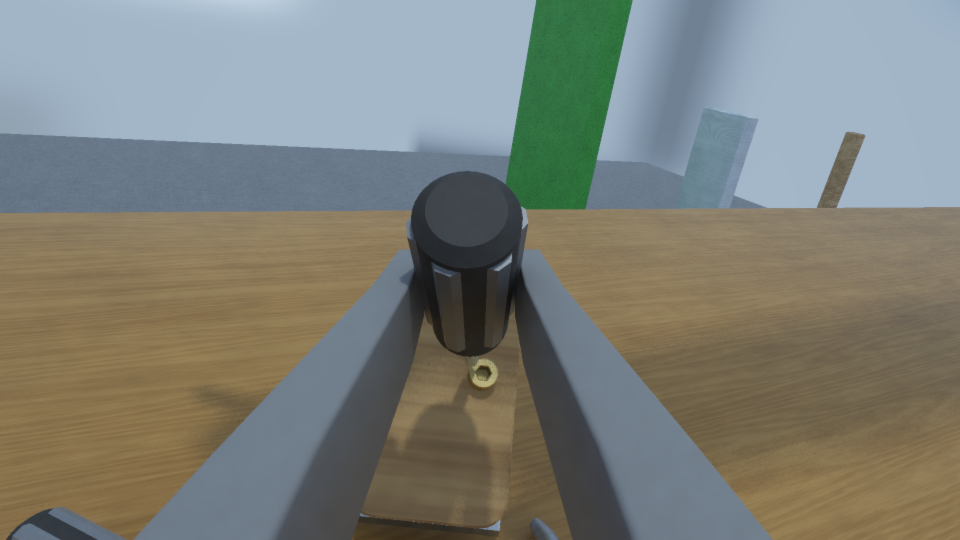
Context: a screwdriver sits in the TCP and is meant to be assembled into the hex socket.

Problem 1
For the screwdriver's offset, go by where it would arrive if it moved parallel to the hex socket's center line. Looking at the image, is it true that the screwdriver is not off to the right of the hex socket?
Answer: Yes
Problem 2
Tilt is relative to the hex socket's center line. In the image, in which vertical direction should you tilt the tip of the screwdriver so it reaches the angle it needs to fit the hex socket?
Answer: Up
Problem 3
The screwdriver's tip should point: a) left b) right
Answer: a
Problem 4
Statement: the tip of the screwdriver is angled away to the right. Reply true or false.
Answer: true
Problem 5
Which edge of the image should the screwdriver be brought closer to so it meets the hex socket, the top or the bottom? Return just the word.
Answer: bottom
